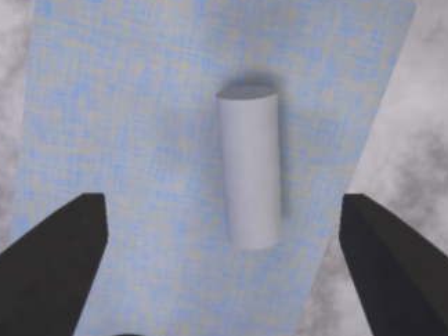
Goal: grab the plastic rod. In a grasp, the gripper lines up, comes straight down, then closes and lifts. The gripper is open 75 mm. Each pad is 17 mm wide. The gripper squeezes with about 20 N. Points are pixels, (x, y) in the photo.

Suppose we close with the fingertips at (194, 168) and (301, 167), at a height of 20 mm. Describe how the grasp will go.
It's held firmly, and lifts cleanly.
